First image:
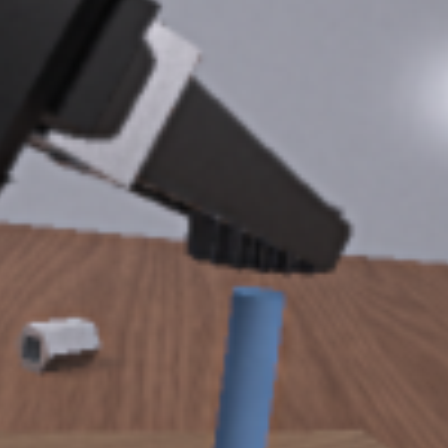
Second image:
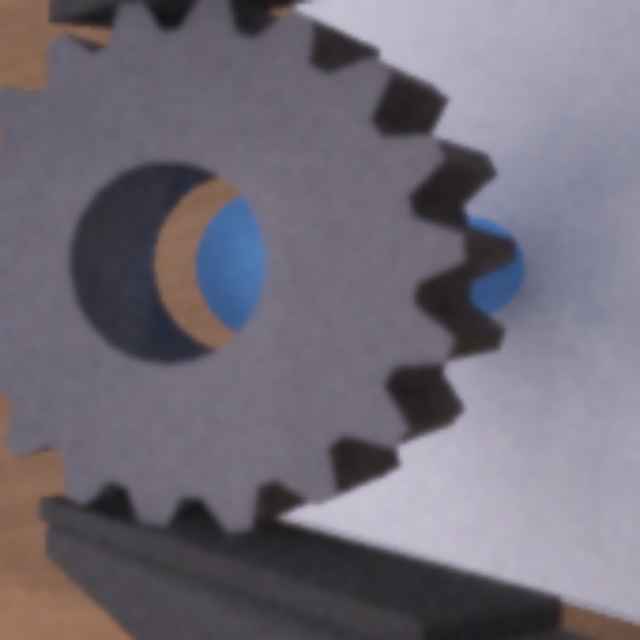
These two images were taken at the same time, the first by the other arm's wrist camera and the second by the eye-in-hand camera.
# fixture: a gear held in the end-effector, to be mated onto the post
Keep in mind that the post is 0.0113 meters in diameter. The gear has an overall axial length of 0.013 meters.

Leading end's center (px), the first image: (260, 260)
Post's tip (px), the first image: (258, 292)
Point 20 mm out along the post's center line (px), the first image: (269, 199)
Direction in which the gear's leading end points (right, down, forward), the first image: [-0.09, 0.99, 0.07]
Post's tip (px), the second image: (271, 265)
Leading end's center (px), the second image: (241, 263)
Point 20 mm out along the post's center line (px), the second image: (151, 263)
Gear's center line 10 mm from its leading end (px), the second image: (179, 263)
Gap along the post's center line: 7 mm
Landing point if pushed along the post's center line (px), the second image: (277, 264)
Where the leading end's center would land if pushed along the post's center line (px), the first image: (257, 292)
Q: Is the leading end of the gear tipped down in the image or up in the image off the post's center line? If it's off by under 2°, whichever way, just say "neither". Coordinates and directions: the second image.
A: neither
